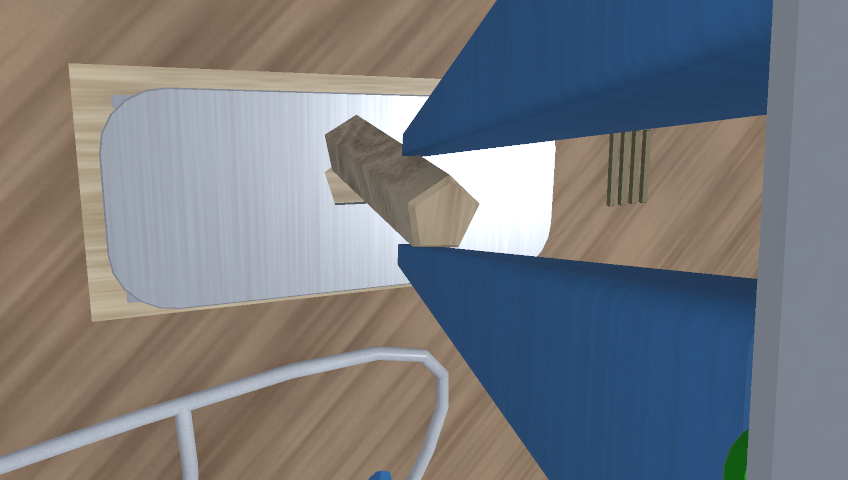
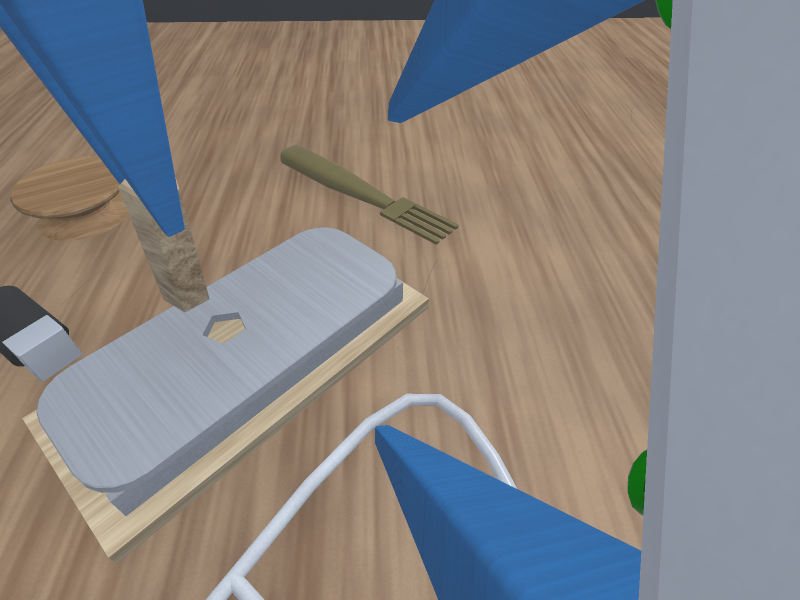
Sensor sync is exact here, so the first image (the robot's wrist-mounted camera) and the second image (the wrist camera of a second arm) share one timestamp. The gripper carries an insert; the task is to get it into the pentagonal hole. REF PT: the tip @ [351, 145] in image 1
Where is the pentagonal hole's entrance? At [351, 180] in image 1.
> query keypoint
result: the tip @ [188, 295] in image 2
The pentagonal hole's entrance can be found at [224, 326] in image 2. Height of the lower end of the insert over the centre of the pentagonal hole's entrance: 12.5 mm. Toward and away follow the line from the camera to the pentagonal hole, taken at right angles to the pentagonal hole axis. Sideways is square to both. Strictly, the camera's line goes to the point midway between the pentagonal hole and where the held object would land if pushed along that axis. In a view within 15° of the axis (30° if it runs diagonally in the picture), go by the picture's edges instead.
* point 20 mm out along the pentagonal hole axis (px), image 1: [378, 189]
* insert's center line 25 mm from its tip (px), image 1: [388, 173]
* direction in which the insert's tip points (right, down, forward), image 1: [-0.42, -0.38, 0.82]
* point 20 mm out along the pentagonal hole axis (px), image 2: [209, 288]
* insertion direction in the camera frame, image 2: [-0.01, 0.69, 0.73]
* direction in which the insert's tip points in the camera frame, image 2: [-0.15, 0.58, 0.80]
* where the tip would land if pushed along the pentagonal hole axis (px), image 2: [198, 318]
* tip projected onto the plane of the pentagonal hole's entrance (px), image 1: [336, 142]
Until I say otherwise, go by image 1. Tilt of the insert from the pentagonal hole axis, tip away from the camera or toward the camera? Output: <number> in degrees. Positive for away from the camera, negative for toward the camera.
-3.1
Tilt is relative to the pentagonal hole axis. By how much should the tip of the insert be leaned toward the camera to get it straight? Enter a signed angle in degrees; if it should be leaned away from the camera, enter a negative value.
-3.1°
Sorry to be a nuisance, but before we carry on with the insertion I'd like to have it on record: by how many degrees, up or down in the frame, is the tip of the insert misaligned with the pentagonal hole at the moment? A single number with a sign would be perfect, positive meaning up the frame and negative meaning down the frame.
+10.8°
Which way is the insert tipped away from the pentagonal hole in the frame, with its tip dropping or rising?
rising
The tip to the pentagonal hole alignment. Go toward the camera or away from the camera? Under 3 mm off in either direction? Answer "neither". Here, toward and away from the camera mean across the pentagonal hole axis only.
away
